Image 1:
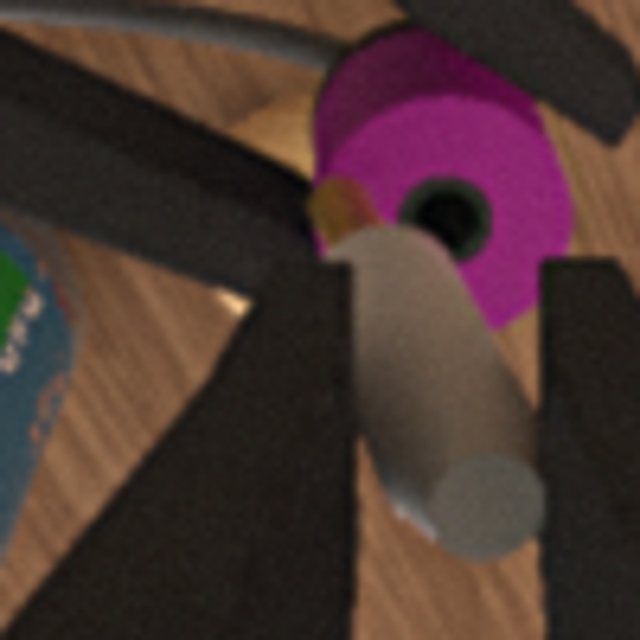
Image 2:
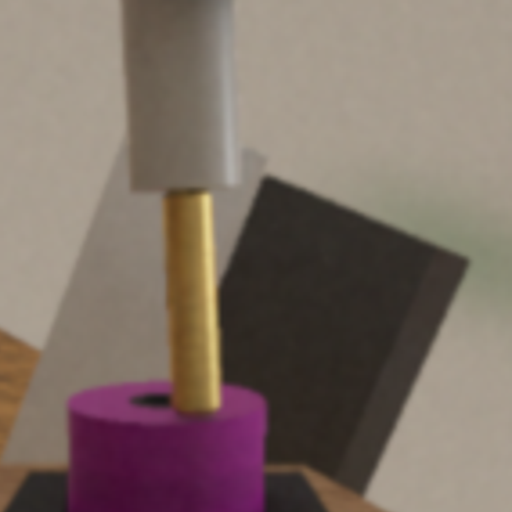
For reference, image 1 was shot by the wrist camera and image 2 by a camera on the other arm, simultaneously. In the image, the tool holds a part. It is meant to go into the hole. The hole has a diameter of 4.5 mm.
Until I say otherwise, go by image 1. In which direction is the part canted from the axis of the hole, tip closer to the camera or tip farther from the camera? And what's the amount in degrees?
2° closer
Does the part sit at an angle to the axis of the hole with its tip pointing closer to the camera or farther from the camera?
Closer
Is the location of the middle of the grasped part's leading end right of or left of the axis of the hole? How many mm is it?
7 mm left
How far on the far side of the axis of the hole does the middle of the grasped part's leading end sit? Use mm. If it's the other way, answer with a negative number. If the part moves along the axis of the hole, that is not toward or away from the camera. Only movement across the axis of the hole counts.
-3
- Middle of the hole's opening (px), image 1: (445, 221)
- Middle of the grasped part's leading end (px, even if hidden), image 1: (339, 201)
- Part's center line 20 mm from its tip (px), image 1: (390, 308)
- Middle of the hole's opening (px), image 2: (165, 400)
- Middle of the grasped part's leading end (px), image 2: (196, 414)
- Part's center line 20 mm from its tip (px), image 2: (184, 163)
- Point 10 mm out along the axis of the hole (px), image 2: (165, 284)
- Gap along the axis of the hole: 0 mm
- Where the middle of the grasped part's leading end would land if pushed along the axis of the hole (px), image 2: (196, 418)
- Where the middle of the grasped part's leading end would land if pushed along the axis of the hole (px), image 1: (338, 200)
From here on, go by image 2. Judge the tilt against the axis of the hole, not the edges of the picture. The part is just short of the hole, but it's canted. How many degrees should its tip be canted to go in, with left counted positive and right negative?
+3°
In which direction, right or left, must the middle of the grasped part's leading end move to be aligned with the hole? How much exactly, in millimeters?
3 mm left
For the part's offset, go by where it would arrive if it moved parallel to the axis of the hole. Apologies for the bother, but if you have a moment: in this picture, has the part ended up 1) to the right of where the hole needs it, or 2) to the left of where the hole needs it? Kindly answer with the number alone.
1
